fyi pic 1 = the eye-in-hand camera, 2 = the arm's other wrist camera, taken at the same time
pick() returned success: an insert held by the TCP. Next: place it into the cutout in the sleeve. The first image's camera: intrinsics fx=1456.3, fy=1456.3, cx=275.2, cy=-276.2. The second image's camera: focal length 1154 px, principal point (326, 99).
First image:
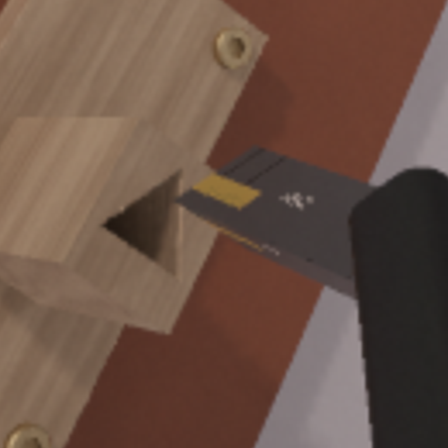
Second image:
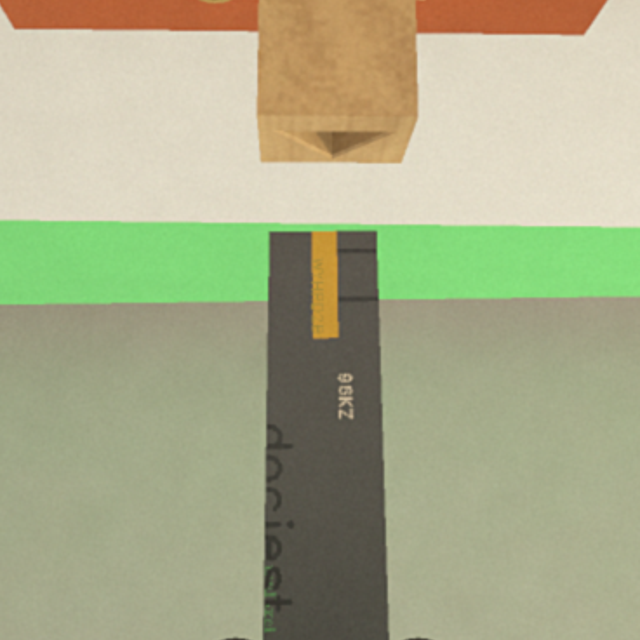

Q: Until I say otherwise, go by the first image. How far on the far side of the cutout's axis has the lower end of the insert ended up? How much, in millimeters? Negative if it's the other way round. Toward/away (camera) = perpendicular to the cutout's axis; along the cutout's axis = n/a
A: 2.9
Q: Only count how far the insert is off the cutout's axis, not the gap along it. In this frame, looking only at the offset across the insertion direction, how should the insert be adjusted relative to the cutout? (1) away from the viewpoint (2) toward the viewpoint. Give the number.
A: 2
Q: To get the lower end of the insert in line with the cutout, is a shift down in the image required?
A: yes
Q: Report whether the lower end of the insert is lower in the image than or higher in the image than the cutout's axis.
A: higher
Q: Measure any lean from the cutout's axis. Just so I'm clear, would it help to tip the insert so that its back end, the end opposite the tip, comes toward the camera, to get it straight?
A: No
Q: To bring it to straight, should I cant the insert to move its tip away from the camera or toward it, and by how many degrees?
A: Tip toward the camera, 4.1°
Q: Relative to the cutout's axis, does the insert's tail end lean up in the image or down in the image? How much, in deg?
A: 8.5° down
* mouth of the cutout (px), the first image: (154, 224)
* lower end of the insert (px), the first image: (225, 198)
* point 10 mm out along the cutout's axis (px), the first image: (198, 229)
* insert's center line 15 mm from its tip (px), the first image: (290, 225)
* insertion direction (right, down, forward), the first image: [-0.57, 0.21, 0.79]
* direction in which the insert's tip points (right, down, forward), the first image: [-0.49, 0.09, 0.87]
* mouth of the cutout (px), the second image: (334, 141)
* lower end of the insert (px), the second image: (323, 241)
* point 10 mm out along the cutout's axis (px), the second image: (334, 230)
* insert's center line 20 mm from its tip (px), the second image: (324, 423)
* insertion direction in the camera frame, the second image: [0.00, -0.95, 0.31]
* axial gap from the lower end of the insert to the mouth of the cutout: 10.4 mm
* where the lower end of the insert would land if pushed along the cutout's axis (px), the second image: (323, 151)
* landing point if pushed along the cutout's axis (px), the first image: (179, 194)
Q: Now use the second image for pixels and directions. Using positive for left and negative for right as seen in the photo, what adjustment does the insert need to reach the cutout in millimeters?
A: -1.3 mm
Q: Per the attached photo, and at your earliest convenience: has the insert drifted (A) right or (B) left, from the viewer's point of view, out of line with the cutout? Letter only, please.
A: B
